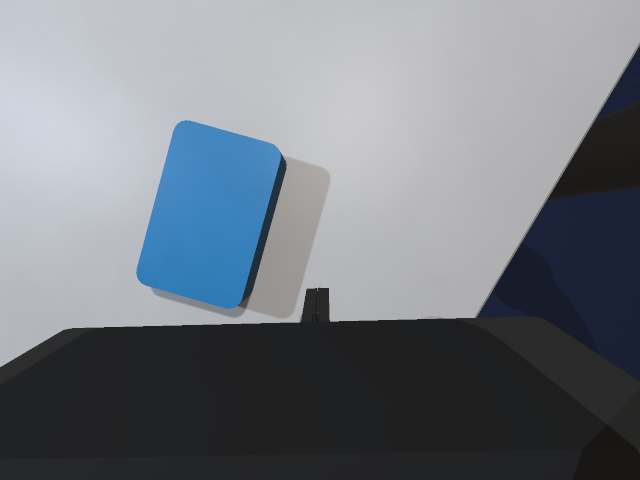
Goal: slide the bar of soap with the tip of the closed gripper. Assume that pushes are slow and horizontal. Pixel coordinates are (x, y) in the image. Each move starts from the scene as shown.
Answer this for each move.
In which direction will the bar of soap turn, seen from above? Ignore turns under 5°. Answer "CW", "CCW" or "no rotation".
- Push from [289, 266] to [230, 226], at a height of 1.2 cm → no rotation
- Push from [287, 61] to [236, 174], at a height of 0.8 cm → no rotation
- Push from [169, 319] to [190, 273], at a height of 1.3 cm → no rotation
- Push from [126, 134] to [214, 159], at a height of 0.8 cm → CW
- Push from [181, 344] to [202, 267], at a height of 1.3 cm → no rotation
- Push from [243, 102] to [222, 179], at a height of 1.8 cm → no rotation
